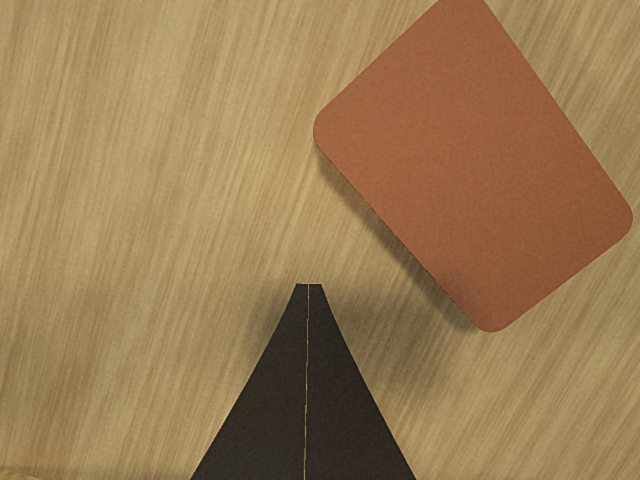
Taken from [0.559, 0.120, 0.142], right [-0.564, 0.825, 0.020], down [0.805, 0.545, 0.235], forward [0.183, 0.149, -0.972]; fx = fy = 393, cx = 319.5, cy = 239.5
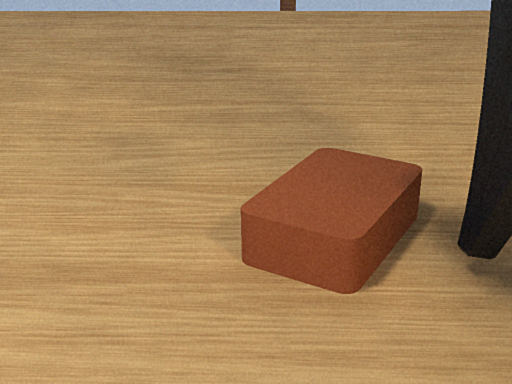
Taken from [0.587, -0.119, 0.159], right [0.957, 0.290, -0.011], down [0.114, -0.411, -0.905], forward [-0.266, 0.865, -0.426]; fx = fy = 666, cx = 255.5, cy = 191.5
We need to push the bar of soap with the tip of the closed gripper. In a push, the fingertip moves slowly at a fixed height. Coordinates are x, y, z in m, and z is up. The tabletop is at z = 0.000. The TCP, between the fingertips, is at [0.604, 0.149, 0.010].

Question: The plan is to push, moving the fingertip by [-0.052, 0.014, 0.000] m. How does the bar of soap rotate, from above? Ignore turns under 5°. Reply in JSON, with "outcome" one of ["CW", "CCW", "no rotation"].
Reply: {"outcome": "no rotation"}

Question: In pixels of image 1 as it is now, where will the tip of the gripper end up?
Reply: [428, 200]

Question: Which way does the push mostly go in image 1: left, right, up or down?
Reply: right

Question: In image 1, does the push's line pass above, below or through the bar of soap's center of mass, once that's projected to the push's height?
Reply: Through it

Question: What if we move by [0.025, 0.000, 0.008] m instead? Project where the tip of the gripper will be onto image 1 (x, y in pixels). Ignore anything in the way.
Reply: [268, 360]
